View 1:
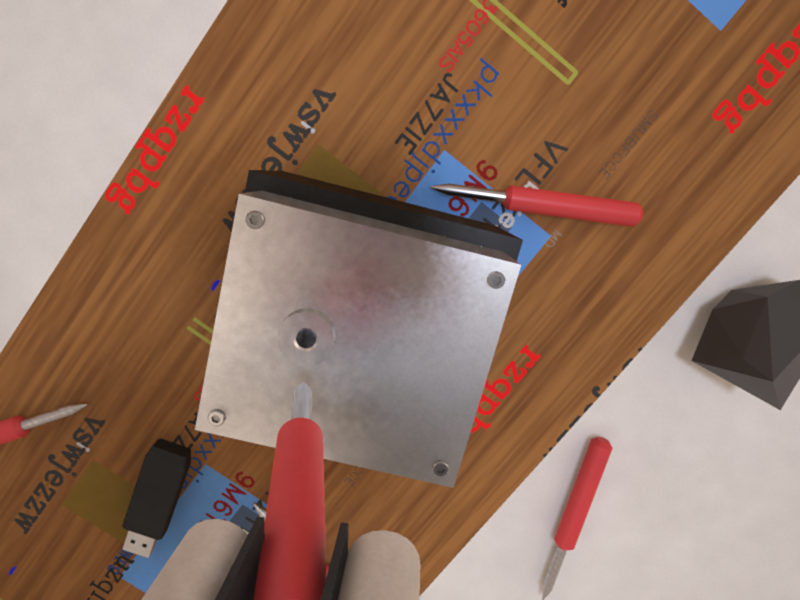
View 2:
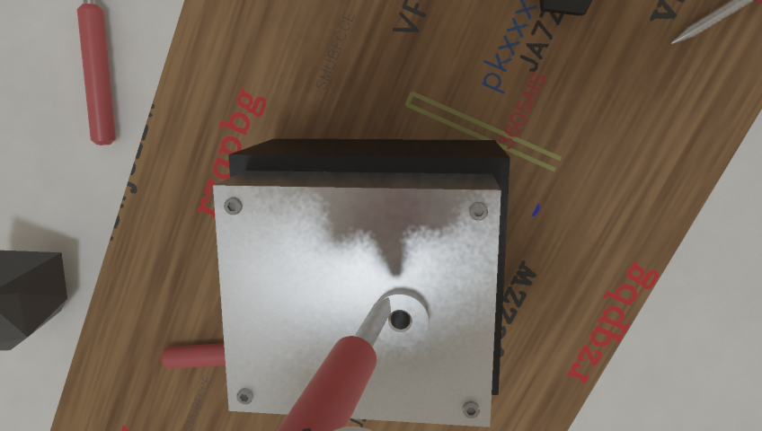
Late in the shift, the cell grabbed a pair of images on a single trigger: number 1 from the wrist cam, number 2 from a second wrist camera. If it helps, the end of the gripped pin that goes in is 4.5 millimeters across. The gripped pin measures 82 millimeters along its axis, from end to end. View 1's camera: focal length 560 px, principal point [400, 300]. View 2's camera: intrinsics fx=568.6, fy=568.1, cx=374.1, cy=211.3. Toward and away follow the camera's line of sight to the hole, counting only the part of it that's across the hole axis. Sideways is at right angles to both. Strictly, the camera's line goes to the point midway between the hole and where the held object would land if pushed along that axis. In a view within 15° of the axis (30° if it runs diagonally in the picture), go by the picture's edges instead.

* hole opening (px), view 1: [305, 339]
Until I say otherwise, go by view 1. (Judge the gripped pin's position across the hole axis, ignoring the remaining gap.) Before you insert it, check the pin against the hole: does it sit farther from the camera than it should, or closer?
Farther
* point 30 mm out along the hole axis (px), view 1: [283, 380]
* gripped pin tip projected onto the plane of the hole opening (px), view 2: [390, 288]
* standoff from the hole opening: 0.71 cm
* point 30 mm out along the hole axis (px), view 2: [390, 378]
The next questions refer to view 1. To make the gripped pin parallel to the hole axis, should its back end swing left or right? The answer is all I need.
left
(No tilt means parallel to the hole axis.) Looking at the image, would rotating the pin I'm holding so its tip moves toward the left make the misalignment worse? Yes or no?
Yes
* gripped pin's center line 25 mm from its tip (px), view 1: [300, 426]
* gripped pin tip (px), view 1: [303, 383]
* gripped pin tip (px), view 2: [388, 298]
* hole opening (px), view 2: [400, 321]
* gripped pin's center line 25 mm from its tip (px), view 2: [361, 344]
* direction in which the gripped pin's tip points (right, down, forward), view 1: [-0.14, -0.23, 0.96]
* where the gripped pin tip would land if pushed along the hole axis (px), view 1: [307, 373]
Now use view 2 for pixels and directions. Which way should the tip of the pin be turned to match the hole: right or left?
Left
